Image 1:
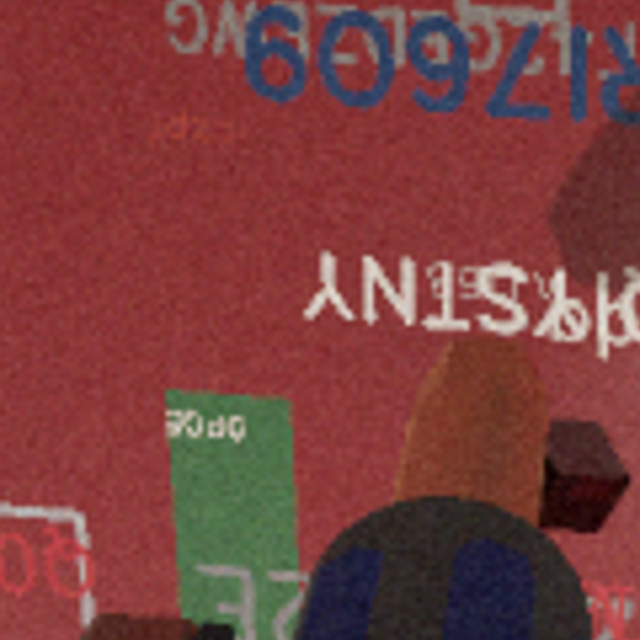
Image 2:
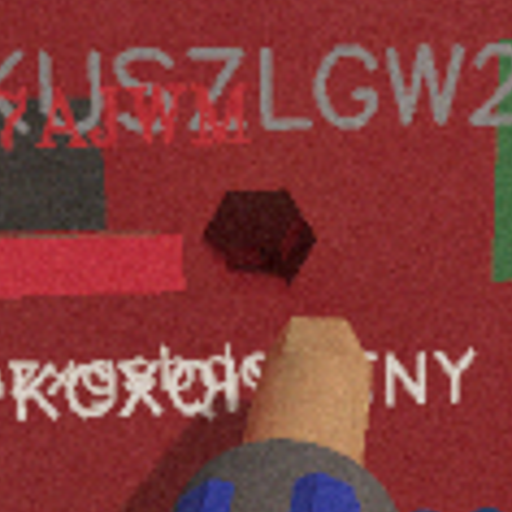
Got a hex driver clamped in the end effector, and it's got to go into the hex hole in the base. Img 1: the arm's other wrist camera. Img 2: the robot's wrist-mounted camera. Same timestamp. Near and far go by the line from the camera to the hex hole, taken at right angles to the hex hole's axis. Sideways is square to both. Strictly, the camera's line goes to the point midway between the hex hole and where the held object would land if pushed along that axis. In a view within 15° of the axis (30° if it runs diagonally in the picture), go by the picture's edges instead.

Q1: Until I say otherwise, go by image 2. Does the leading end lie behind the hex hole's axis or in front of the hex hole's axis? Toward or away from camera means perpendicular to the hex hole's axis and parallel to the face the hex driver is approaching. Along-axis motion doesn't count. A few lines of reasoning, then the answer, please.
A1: Image 2: leading end at (317, 361), hex hole at (258, 240)
Image 1: leading end at (485, 390), hex hole at (563, 475)
Let g be the gap along the axis, d the offset away from image 2's camera, and s the offset to the right in image 2
s ≈ 2.5 mm
In image 2 it looks 11.3 mm out along the axis: 0.33 g + 0.94 d - 0.02 s = 11.3
In image 1 it looks -2.8 mm out along the axis: 0.41 g - 0.72 d + 0.55 s = -2.8
Solving: g = 6.8 mm, d = 9.7 mm
Answer: Behind
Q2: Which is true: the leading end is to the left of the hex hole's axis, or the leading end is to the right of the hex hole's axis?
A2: Right
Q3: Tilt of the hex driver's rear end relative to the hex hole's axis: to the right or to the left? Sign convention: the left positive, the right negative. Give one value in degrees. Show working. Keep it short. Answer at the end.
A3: Leading end at (317, 361)
30 mm back along its center line: (294, 499)
If it were straight, that would be at (356, 507)
The difference has a component of 58.0 px to the left
At about 13.07 px/mm, that's 58.0 / 13.07 = 4.4 mm
Its rear end leans asin(4.4 / 30) = 8° that way, so its leading end points to the right
Answer: 8
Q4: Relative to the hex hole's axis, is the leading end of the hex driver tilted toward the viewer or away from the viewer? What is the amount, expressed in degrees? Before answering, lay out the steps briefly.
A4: Leading end at (317, 361)
30 mm back along its center line: (294, 499)
If it were straight, that would be at (356, 507)
The difference has a component of 19.5 px toward the viewer
At about 11.81 px/mm, that's 19.5 / 11.81 = 1.7 mm
Its rear end leans asin(1.7 / 30) = 3° that way, so its leading end points away from the viewer
Answer: Away, 3°
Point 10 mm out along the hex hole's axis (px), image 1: (537, 525)
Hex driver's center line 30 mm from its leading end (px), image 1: (456, 566)
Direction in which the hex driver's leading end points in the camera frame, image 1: [-0.01, -0.48, 0.88]
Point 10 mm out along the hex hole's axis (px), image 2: (267, 279)
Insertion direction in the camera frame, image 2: [-0.16, -0.50, 0.85]
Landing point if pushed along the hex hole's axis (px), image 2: (310, 333)
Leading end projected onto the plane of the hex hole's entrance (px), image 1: (504, 359)
